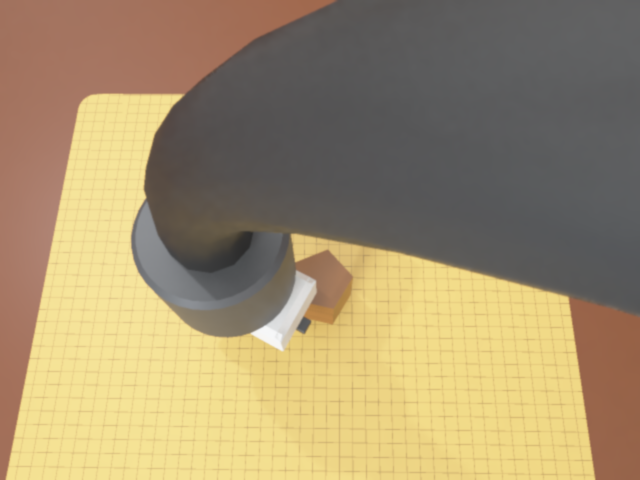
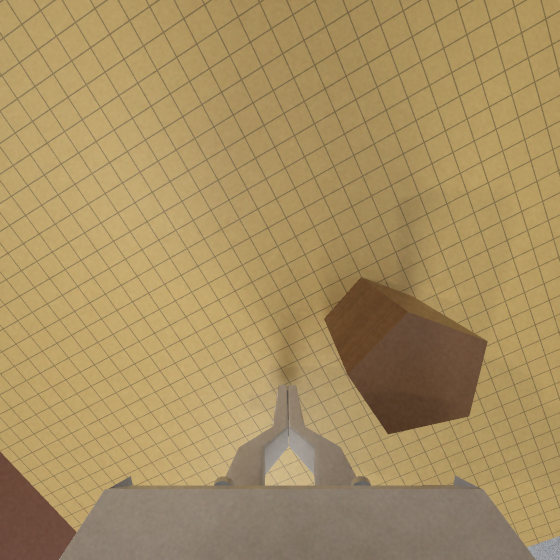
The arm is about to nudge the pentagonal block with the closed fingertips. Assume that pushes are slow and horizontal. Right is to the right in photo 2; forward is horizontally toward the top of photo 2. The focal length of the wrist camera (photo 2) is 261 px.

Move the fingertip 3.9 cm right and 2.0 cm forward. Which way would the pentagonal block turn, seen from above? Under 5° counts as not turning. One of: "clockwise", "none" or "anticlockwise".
anticlockwise

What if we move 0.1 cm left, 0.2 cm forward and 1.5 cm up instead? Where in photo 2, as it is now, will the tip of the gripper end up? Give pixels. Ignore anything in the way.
(285, 415)
